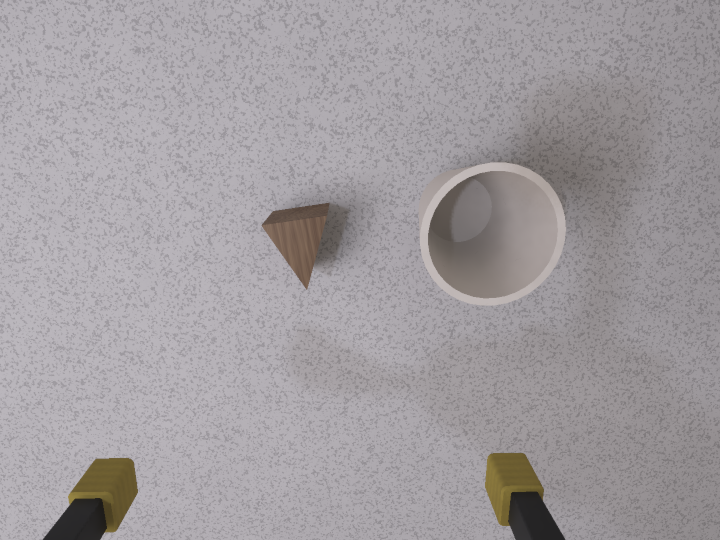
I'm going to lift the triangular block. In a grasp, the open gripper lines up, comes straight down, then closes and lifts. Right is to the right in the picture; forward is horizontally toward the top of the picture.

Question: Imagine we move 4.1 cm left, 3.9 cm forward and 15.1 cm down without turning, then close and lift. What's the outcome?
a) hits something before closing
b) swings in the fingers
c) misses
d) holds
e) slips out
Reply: d
